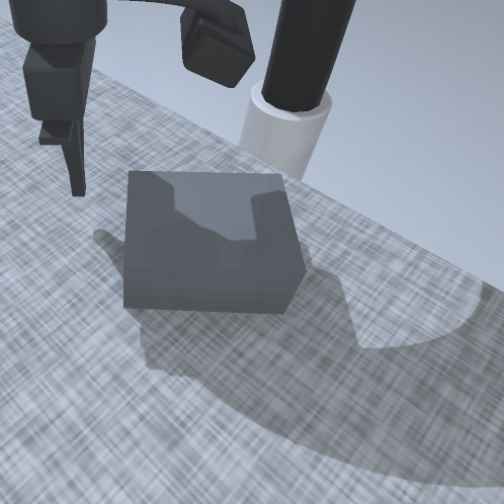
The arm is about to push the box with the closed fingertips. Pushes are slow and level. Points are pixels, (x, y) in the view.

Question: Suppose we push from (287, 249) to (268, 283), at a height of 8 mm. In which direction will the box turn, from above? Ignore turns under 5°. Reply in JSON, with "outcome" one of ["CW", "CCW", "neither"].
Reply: {"outcome": "CW"}
